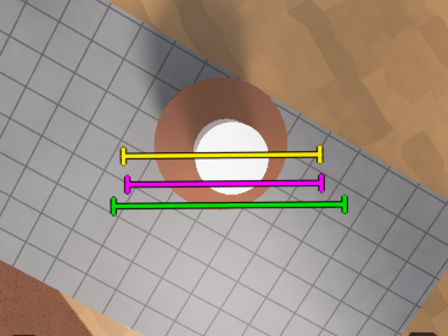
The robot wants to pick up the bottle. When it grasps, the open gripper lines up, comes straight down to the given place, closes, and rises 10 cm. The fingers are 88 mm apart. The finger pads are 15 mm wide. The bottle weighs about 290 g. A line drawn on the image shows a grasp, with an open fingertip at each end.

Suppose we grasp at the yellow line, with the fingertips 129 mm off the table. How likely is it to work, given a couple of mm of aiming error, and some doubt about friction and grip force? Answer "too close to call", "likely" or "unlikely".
likely
